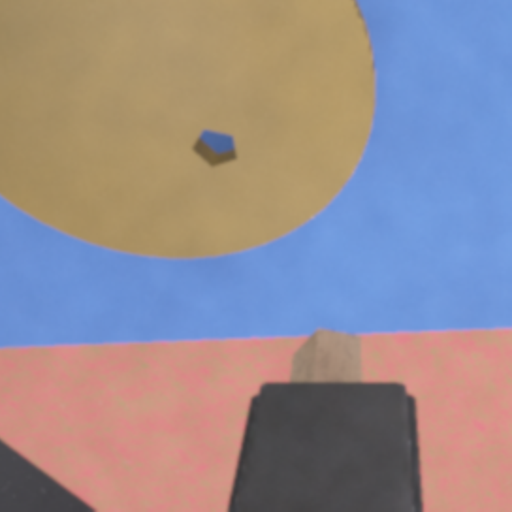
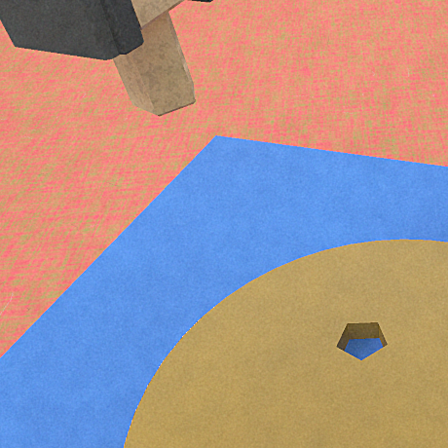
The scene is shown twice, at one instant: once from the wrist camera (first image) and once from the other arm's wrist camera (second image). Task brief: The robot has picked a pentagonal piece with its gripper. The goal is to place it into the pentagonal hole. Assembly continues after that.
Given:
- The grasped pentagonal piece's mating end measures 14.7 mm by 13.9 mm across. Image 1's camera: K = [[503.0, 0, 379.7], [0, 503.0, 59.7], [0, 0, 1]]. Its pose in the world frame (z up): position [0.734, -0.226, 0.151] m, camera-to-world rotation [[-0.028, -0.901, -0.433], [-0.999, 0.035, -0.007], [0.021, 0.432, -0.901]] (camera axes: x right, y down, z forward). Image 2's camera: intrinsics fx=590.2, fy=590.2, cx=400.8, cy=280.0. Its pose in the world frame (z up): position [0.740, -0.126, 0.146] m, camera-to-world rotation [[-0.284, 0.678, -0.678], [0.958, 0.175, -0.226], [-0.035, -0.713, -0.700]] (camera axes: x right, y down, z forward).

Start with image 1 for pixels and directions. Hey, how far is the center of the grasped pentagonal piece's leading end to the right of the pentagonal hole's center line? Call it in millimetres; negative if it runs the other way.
+40.8
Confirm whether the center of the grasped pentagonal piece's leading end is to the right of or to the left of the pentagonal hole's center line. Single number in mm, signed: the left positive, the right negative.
-40.8
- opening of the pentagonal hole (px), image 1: (215, 148)
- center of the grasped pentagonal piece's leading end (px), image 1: (331, 349)
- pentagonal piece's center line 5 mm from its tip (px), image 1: (330, 372)
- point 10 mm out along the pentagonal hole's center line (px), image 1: (206, 167)
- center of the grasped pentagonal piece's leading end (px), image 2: (168, 101)
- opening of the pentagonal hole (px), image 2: (362, 339)
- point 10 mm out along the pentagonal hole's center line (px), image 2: (359, 316)
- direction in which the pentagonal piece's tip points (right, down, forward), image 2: [0.07, 0.70, 0.71]
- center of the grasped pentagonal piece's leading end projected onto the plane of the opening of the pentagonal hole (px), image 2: (237, 306)
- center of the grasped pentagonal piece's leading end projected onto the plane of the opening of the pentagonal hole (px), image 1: (345, 150)
